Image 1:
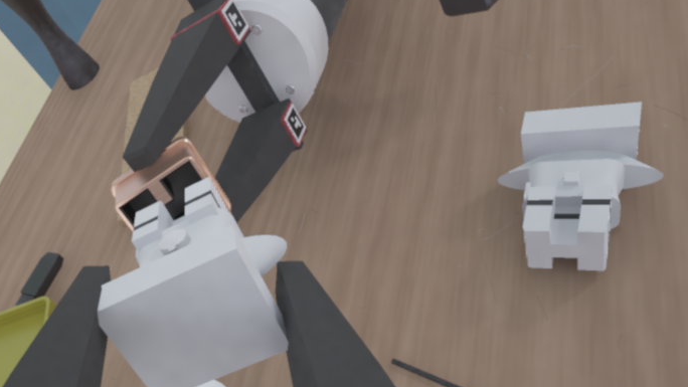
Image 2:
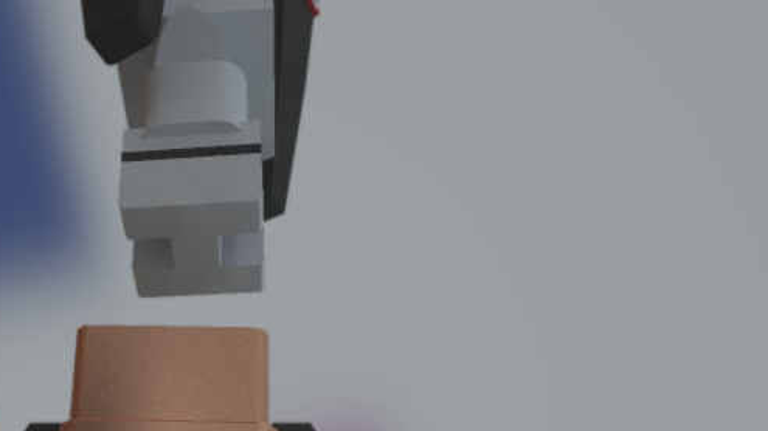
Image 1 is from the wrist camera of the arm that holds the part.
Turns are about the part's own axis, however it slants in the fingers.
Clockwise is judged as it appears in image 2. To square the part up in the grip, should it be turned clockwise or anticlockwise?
anticlockwise
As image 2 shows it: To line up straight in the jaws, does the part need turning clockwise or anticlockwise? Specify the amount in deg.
anticlockwise, 26°
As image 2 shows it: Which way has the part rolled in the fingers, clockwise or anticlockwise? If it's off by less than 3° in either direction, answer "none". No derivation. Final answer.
clockwise
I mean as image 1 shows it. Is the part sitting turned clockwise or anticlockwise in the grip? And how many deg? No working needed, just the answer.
anticlockwise, 26°
